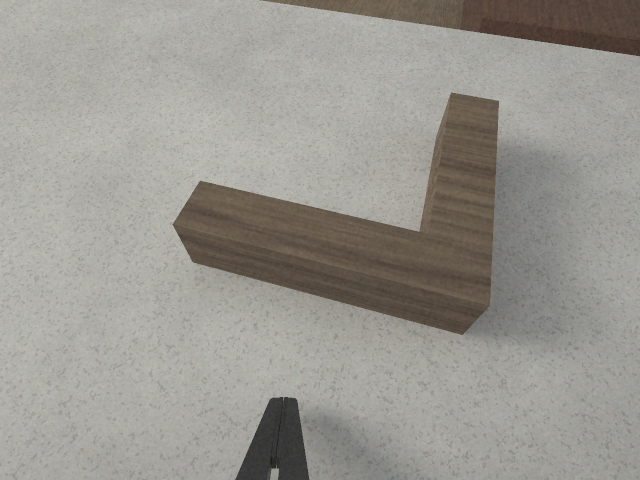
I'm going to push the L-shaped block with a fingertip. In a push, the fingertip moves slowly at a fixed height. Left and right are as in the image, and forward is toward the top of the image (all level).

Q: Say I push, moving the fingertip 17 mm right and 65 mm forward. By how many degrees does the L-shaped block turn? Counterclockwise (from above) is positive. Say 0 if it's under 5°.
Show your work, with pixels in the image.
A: The push goes from (283, 402) to (335, 225).
In the image, it goes mostly up.
The center of mass is at (389, 220). Projected to the push's height, it's at (387, 229).
The push's line passes left of the center of mass.
Pushing up, left of the center of mass, turns it clockwise.
Answer: -15

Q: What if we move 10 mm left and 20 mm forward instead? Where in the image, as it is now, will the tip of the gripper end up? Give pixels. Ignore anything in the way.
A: (256, 337)
